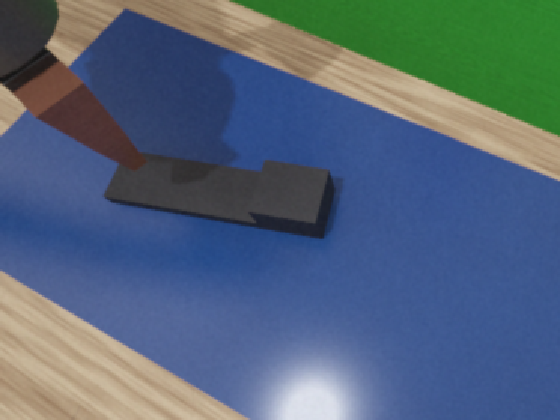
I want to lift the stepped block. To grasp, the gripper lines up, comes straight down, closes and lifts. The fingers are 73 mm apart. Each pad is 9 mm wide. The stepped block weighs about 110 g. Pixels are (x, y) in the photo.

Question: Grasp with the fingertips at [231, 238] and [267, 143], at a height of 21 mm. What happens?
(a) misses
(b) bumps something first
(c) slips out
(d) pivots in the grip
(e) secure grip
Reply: a
